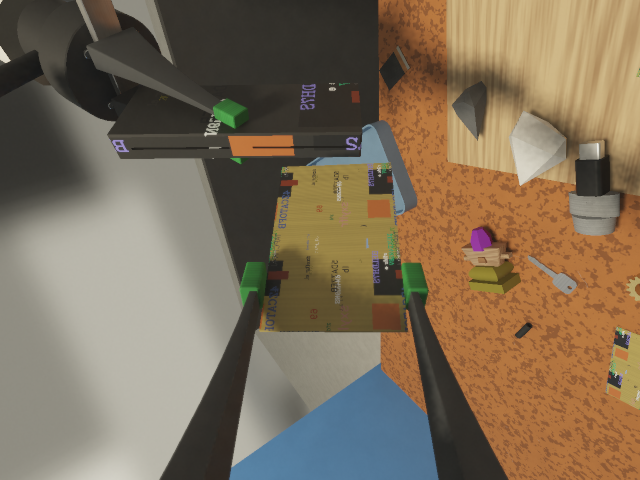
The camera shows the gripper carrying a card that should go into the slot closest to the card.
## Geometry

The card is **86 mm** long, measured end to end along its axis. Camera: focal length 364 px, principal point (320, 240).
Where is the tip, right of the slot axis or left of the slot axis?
Right
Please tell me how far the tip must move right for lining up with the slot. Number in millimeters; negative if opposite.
-17.6
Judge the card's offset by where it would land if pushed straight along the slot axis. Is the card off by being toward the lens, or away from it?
Toward the lens, 4.5 mm.
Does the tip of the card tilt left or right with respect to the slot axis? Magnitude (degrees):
0.8 deg right
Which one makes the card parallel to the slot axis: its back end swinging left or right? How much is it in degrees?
0.8 deg right
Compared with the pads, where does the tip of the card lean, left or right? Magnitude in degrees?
1.1 deg right
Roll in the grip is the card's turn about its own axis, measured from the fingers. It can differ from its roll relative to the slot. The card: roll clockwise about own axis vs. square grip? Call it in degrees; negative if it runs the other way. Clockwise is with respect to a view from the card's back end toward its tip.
-3.6
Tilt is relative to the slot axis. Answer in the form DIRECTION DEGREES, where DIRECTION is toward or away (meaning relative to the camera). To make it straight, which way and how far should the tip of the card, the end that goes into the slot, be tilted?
away 4.9
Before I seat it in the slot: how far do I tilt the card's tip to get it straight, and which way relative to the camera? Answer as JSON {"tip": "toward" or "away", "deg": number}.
{"tip": "away", "deg": 4.9}
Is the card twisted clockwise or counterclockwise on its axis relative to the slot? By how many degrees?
3.5 deg counterclockwise
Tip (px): (335, 165)
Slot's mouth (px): (302, 147)
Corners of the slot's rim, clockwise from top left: (254, 146), (351, 145), (351, 147), (254, 148)
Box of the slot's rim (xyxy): [254, 145, 351, 148]
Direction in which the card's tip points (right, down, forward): [0.04, -0.82, 0.57]
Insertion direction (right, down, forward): [0.02, -0.77, 0.64]
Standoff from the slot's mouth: 19.7 mm
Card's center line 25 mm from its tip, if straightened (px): (336, 200)
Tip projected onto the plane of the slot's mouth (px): (335, 141)
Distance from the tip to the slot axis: 18.1 mm
